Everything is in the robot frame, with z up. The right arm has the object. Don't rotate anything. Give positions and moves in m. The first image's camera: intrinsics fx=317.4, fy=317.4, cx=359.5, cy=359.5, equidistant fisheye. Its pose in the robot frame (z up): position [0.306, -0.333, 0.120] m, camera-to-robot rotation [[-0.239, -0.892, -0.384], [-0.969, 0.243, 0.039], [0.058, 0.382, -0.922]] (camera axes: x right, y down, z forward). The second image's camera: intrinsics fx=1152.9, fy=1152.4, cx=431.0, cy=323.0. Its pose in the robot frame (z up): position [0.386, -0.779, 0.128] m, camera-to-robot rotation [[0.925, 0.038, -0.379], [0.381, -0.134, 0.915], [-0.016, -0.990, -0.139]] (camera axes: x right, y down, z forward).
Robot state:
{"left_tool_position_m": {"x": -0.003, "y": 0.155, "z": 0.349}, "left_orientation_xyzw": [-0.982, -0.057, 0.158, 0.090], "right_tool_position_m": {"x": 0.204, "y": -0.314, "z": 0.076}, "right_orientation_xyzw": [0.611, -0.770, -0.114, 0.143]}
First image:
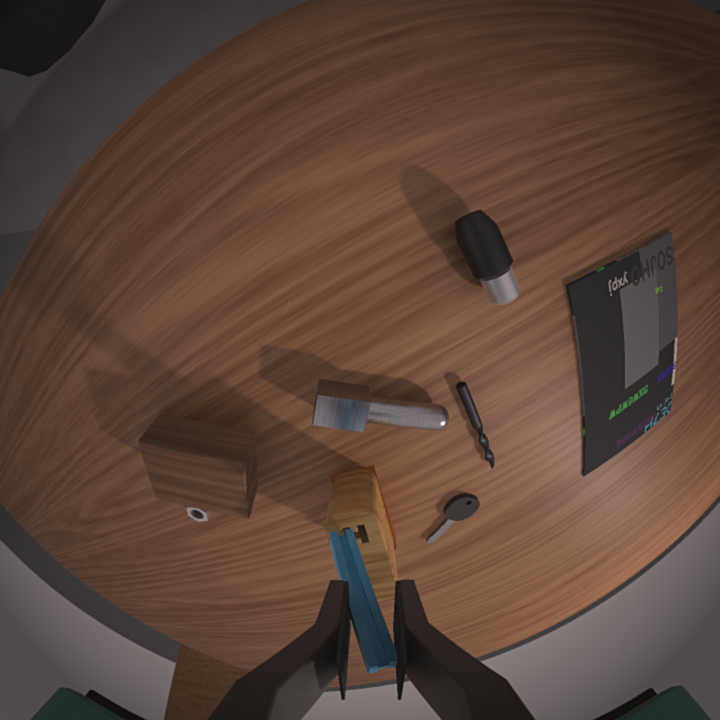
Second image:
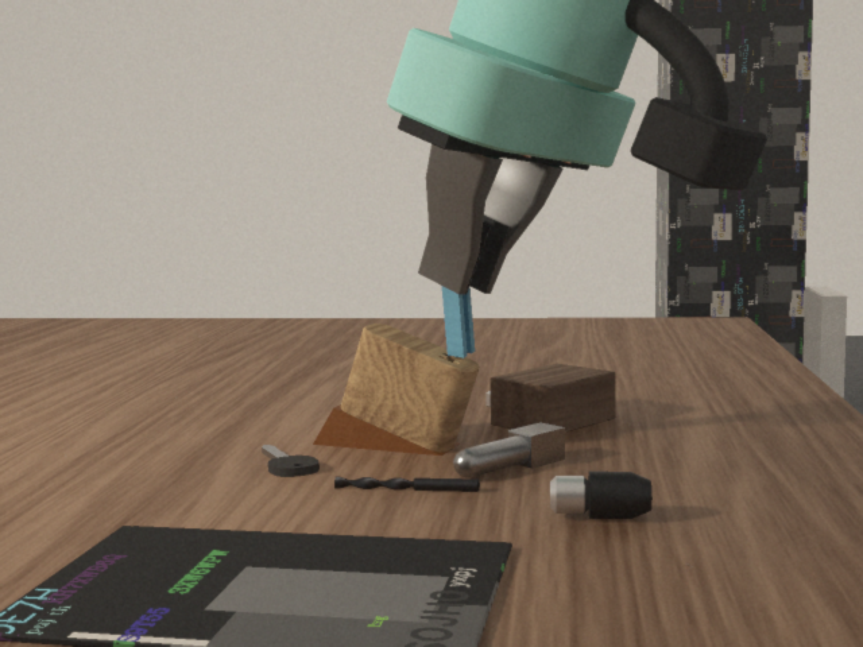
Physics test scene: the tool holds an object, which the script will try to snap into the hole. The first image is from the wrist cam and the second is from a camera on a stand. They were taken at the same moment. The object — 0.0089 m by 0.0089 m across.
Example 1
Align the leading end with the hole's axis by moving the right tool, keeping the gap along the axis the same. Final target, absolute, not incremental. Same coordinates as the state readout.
{"x": 0.202, "y": -0.319, "z": 0.077}
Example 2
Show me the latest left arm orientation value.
[-0.982, -0.057, 0.158, 0.090]
